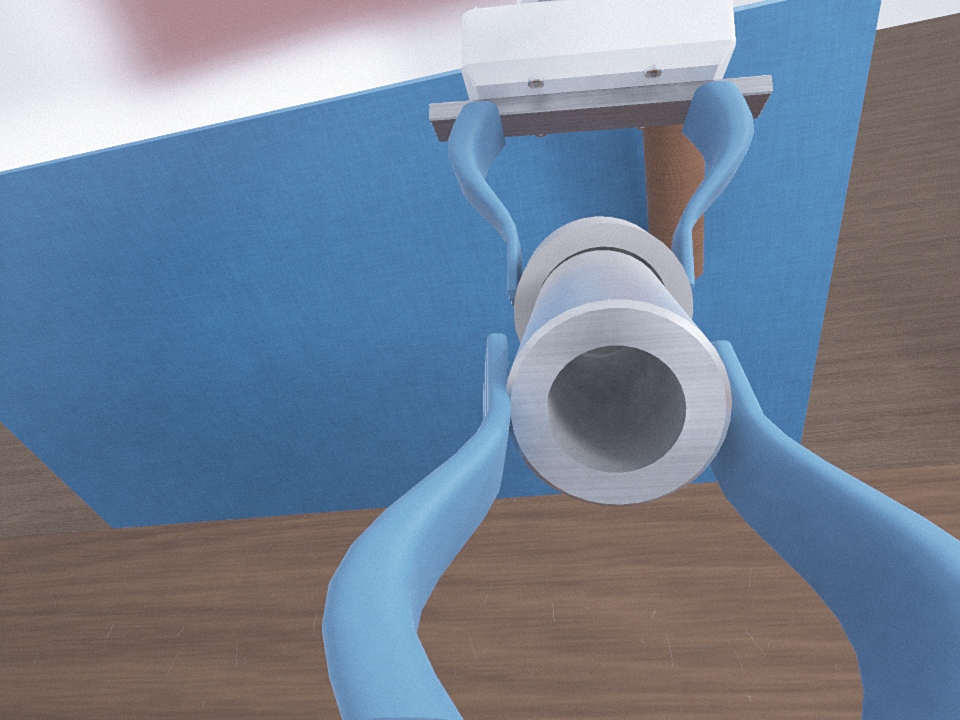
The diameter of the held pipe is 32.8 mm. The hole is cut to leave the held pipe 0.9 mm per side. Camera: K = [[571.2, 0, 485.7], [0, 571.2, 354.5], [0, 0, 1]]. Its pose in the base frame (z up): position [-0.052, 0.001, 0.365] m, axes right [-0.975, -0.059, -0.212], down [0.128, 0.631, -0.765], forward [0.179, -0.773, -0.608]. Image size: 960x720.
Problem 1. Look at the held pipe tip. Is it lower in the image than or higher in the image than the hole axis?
Higher
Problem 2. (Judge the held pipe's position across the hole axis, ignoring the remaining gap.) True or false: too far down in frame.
False
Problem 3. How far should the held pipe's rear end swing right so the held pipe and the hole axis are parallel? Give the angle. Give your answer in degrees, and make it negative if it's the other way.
1
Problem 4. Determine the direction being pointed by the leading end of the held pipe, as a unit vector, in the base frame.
[-0.02, -0.92, -0.39]
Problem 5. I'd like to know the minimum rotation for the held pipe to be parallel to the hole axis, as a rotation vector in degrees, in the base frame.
[-1, 0, 1]
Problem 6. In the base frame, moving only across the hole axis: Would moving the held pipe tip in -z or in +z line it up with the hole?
-z
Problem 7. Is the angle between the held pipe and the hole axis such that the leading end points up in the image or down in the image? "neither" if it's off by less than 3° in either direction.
neither
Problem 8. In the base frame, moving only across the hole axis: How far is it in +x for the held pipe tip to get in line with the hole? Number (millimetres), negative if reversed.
-1
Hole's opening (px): (601, 312)
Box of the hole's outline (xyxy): [536, 246, 669, 374]
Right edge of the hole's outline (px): (669, 314)
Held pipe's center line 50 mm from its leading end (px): (610, 381)
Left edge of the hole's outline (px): (535, 310)
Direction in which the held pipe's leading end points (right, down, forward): [0.15, -0.28, 0.95]
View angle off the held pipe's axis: 13°
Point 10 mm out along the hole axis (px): (603, 321)
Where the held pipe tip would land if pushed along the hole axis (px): (598, 310)
